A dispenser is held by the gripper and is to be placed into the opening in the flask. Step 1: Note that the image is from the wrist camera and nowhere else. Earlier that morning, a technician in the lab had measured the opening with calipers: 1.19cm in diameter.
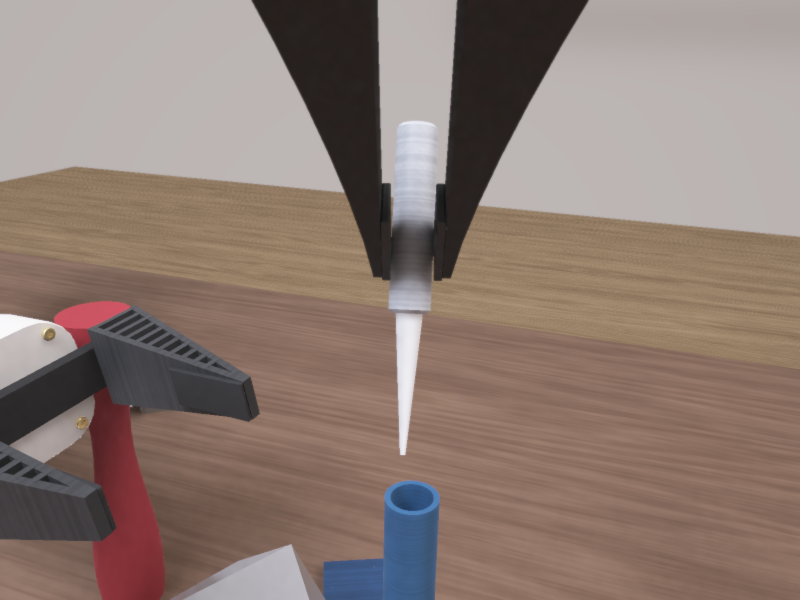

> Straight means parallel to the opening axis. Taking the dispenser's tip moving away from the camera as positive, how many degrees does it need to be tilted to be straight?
22°

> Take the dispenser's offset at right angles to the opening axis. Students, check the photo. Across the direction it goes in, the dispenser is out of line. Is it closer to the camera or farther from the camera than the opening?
Farther

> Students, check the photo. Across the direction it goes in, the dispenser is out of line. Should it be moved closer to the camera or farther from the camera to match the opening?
Closer

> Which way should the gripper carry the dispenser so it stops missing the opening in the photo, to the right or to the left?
It should carry it to the right.

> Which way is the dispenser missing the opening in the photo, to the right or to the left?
It's missing it to the left.

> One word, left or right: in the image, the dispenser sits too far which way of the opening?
left
